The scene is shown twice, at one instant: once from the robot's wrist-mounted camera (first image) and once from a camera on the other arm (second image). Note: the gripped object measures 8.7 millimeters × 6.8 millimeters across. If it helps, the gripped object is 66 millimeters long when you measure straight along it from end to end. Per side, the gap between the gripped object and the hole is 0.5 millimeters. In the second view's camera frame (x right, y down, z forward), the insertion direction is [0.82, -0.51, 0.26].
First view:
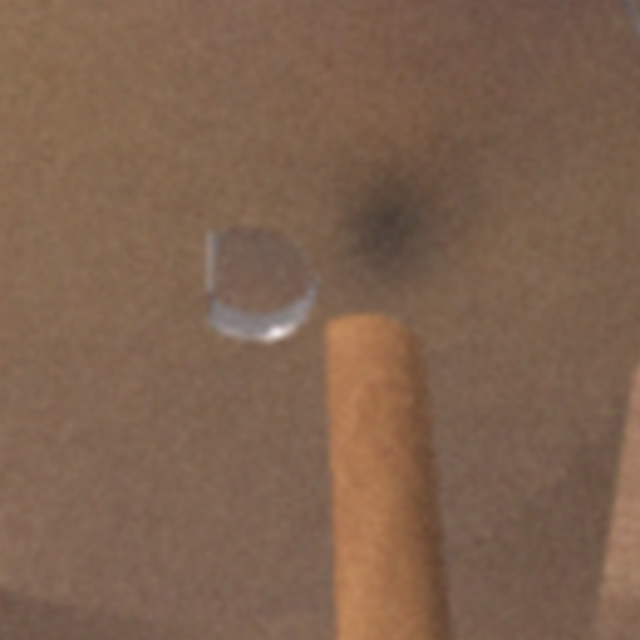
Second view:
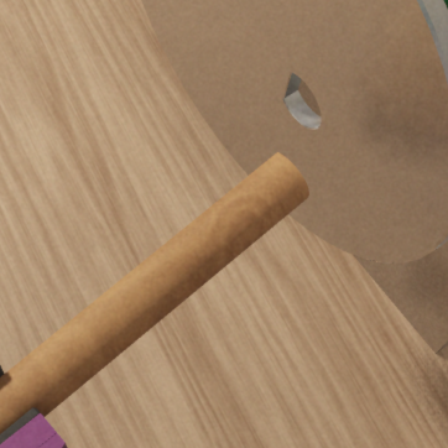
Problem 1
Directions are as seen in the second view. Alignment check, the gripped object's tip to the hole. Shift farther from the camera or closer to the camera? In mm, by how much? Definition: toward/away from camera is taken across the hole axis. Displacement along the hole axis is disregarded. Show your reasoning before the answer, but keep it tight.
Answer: The second view: tip at (287, 175), hole at (299, 100)
The first view: tip at (363, 363), hole at (250, 282)
Let g be the gap along the axis, d the offset away from the second view's camera, and s the offset downward in the second view
s ≈ 8.3 mm
In the second view it looks 6.9 mm out along the axis: 0.9 g + 0.43 d - 0.01 s = 6.9
In the first view it looks 4.1 mm out along the axis: 0.56 g + 0.81 d + 0.18 s = 4.1
Solving: g = 9.3 mm, d = -3.2 mm
Final answer: 3.2 mm farther
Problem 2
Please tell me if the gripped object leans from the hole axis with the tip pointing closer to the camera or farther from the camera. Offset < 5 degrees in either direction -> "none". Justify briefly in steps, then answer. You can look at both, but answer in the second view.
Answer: If it were straight, the gripped object would be seen about 67° from end-on
It's seen about 69° from end-on
Its tail end leans 69 - 67 = 2° farther from the camera, so its tip points closer to the camera
Final answer: none
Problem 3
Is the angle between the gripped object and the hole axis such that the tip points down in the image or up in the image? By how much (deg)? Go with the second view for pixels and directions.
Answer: 6 degrees up
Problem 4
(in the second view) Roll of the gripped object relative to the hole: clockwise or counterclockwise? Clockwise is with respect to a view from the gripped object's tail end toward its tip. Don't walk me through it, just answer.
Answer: counterclockwise
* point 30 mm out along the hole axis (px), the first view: (203, 542)
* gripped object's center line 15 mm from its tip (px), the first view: (372, 509)
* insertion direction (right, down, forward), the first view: [0.19, -0.48, 0.86]
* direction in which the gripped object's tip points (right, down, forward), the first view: [0.09, -0.53, 0.84]
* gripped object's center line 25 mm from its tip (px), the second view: (156, 282)
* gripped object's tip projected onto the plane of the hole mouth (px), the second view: (337, 143)
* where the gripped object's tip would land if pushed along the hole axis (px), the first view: (370, 290)
